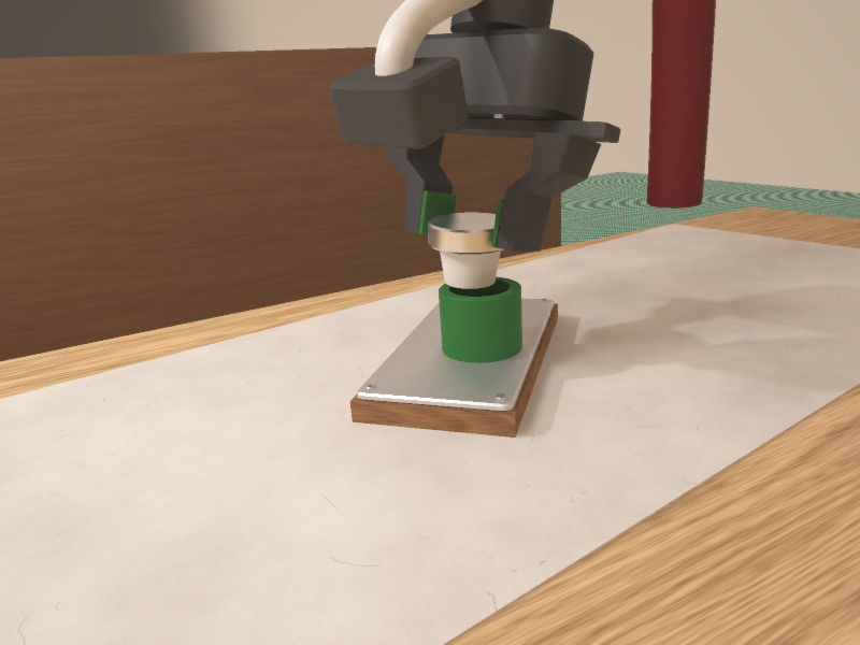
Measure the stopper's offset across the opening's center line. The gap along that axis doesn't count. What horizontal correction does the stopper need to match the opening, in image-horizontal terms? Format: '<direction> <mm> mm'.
right 4.4 mm
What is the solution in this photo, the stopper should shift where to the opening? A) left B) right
B
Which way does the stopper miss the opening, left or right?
left
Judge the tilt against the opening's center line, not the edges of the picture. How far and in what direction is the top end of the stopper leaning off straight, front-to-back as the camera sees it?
2° toward the camera
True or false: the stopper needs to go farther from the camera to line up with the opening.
False
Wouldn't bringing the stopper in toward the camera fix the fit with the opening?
Yes
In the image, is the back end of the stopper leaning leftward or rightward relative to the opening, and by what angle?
Rightward, 3°
